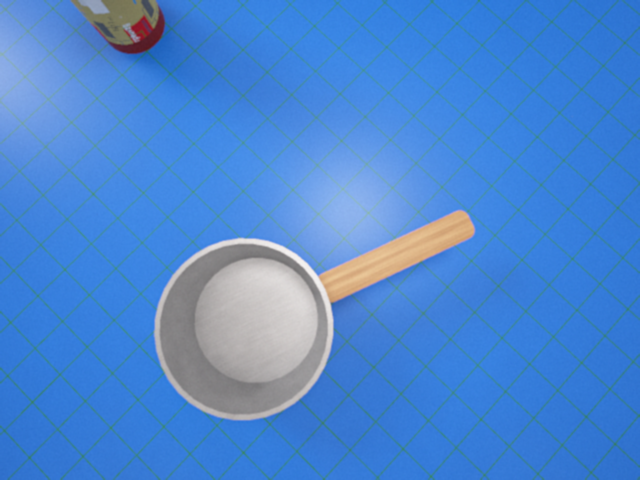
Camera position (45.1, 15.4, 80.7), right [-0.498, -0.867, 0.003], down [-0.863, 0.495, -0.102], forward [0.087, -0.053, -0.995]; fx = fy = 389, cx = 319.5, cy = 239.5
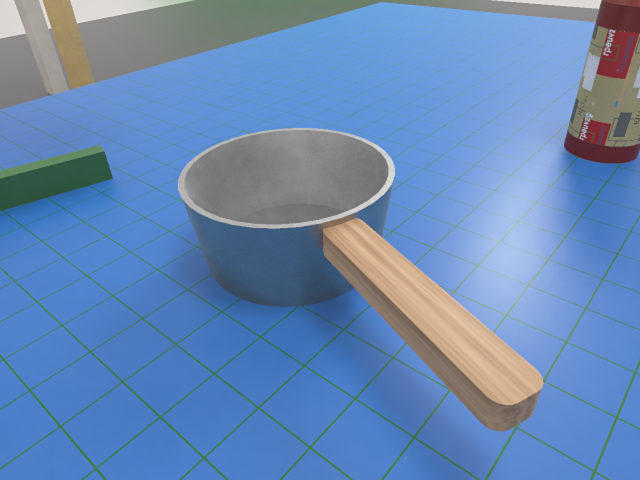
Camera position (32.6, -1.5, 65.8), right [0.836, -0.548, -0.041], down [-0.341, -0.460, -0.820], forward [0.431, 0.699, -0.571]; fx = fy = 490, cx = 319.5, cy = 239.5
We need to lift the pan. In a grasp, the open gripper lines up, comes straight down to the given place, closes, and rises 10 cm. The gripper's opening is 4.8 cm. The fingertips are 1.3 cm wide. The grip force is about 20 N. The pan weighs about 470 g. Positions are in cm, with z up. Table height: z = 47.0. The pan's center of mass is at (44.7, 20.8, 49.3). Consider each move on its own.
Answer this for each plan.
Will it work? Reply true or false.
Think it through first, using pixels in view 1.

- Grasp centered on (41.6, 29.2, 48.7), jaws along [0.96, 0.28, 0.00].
Open fingertips: (168, 384) and (210, 427)
Their height above the table: 1.7 cm
Way in: clear.
Between the pads: nothing. They close 1.3 cm to the side of it.
Answer: false

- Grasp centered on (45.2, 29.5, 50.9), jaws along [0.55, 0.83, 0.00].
Open fingertips: (120, 370) and (184, 375)
Their height above the table: 3.9 cm
Way in: a finger hits the pan at (175, 387).
Answer: false
